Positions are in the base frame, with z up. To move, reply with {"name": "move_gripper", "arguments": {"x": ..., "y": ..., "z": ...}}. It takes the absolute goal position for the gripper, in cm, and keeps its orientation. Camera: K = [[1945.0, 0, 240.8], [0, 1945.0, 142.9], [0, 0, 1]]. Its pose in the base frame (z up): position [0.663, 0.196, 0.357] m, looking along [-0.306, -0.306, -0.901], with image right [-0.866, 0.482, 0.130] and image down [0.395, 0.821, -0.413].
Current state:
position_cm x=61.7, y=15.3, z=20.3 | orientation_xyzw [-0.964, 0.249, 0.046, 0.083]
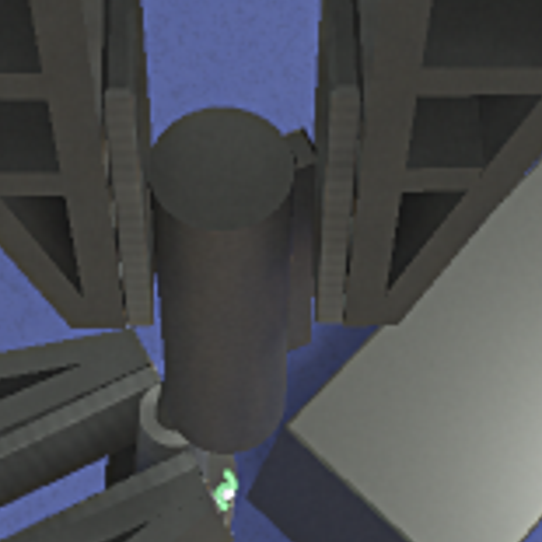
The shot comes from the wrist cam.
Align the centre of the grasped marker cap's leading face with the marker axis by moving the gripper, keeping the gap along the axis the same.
{"name": "move_gripper", "arguments": {"x": 61.9, "y": 14.7, "z": 20.2}}
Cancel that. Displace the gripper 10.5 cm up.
{"name": "move_gripper", "arguments": {"x": 61.7, "y": 15.3, "z": 30.8}}
